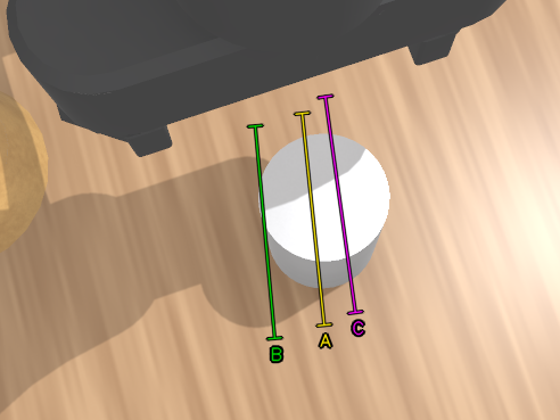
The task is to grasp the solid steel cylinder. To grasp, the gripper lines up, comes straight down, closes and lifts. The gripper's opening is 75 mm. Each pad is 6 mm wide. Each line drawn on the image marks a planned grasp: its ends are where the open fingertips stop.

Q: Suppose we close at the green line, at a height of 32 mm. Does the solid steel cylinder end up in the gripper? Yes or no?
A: No
